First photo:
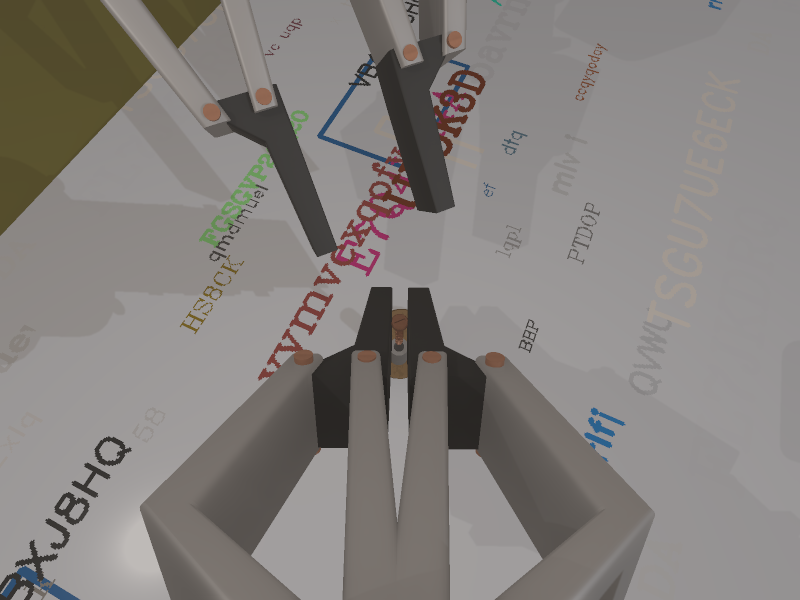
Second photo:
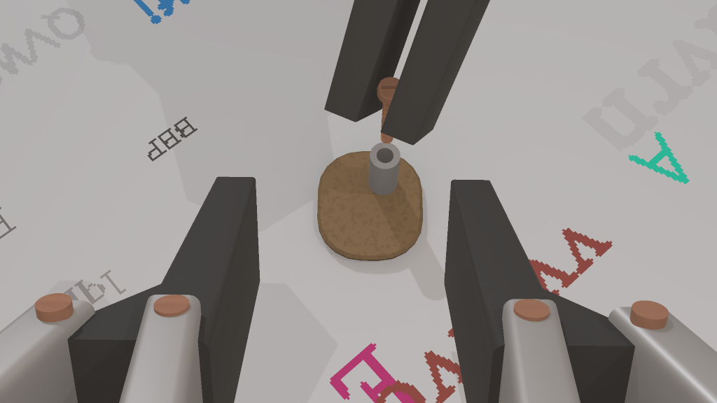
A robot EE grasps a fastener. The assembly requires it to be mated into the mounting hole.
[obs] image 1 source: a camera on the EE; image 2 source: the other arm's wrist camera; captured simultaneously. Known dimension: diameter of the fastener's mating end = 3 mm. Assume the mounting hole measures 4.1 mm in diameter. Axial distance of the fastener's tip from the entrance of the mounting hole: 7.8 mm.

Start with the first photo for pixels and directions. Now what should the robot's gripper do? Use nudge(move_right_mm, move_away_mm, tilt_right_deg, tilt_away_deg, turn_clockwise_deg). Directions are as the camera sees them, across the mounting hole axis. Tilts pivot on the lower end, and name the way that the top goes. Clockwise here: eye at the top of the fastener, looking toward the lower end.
nudge(0.0, 0.3, 0, 0, 0)
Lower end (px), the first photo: x=399, y=341
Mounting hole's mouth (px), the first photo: x=398, y=346
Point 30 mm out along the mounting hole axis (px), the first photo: x=399, y=319
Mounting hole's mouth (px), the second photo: x=385, y=155
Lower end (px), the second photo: x=386, y=138
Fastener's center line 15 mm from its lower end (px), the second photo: x=389, y=104
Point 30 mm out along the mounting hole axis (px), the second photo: x=391, y=86
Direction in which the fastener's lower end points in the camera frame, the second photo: [0.00, 0.43, 0.90]
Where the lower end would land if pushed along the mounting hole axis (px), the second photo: x=385, y=154
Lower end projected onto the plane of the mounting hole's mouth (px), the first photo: x=398, y=347
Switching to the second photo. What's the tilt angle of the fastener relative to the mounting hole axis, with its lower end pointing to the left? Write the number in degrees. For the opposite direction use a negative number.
0
